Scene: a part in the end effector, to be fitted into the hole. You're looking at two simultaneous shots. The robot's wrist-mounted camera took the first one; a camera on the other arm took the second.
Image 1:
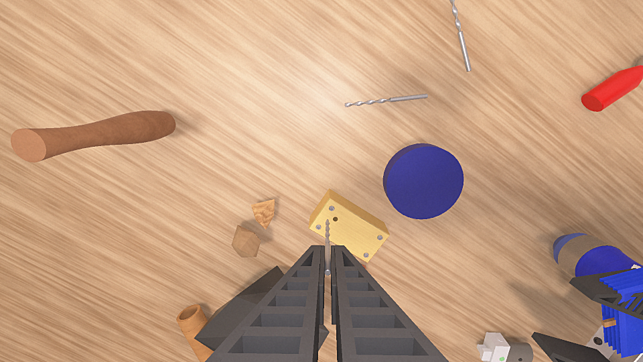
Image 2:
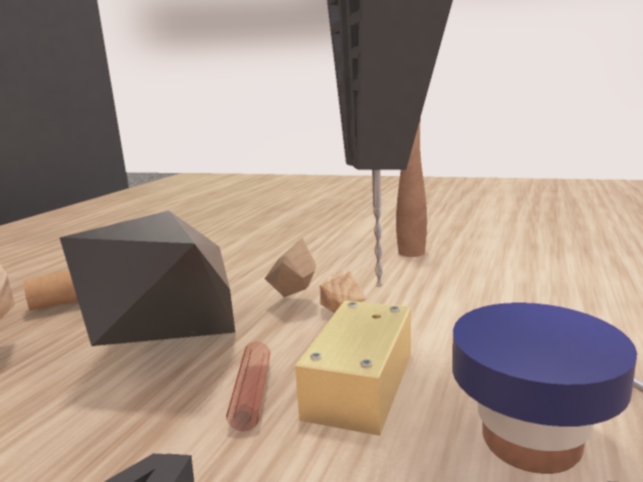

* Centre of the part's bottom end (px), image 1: (327, 221)
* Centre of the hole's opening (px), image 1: (335, 219)
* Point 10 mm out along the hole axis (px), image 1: (335, 225)
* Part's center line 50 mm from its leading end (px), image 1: (327, 263)
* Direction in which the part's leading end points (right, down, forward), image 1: [0.02, -0.29, 0.96]
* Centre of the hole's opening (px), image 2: (376, 316)
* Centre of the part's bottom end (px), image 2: (379, 286)
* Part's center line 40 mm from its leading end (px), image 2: (376, 186)
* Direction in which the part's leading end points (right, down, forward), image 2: [0.06, 0.96, 0.29]
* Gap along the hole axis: 10.2 mm
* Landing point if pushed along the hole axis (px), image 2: (379, 309)
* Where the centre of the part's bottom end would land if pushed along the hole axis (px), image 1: (327, 214)
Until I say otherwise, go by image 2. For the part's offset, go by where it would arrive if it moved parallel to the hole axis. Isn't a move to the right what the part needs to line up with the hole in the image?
No
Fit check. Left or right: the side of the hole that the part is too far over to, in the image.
Right
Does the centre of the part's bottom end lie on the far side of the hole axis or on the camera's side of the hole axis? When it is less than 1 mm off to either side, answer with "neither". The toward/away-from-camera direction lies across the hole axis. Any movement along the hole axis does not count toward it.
Far side
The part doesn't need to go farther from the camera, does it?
No, it doesn't.
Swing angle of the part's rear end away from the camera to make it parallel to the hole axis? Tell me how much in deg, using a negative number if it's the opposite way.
-0.3
